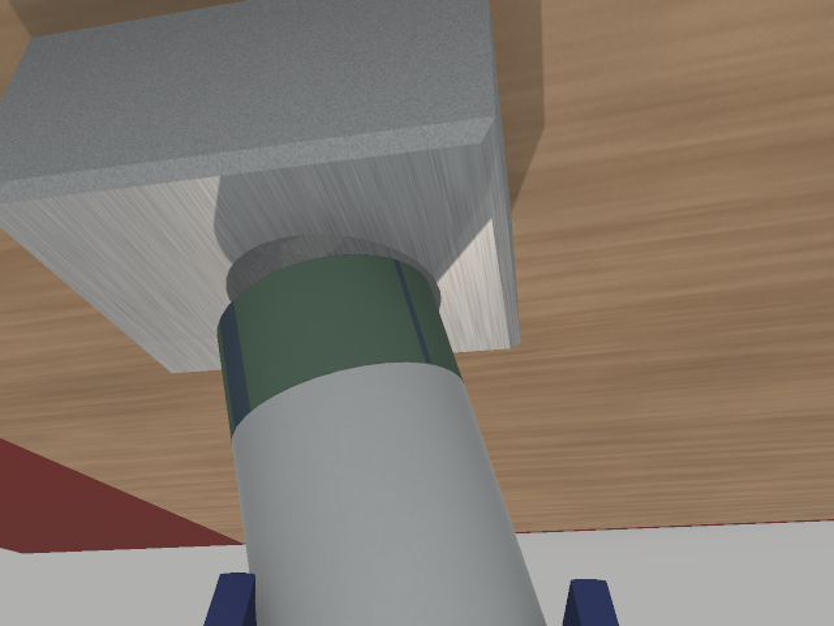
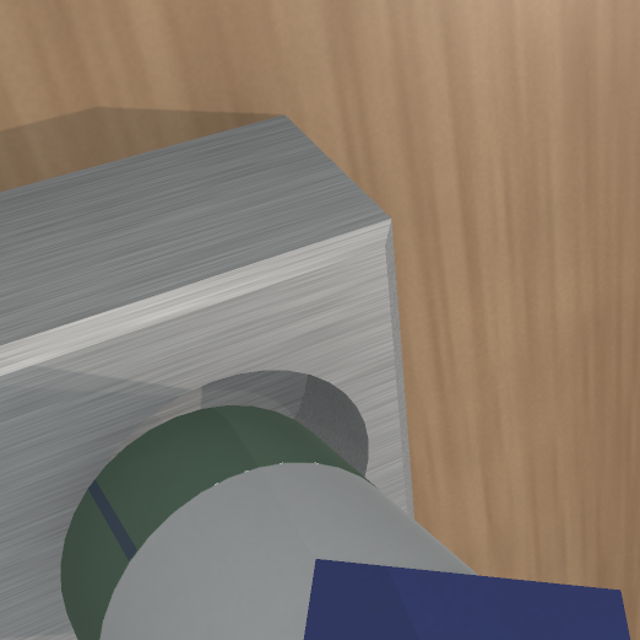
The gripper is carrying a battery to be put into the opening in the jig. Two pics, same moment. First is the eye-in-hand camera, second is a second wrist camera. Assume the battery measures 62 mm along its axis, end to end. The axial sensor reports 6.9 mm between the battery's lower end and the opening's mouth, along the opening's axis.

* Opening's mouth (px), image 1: (334, 299)
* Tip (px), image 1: (328, 319)
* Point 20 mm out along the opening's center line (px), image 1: (324, 412)
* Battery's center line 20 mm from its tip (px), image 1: (357, 440)
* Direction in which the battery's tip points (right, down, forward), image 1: [-0.27, -0.83, 0.49]
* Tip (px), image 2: (213, 544)
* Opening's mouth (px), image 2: (236, 494)
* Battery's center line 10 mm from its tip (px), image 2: (244, 586)
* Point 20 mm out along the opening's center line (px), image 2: (302, 615)
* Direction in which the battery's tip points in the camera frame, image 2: [-0.50, -0.22, 0.84]
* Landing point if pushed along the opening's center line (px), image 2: (193, 505)
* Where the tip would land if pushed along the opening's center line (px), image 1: (331, 282)

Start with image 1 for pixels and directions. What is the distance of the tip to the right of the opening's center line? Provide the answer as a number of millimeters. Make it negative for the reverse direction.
-1

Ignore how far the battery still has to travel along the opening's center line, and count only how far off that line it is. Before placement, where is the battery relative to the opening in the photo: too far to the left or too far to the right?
It's too far to the left.

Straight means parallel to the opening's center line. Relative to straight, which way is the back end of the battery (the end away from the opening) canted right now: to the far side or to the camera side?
Camera side

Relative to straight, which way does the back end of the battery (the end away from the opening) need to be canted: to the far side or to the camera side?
Far side

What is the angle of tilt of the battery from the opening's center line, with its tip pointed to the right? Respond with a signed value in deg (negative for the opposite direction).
-16

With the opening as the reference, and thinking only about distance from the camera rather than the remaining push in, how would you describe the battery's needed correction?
Further from the camera

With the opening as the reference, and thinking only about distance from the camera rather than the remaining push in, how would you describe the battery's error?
Closer to the camera than the target
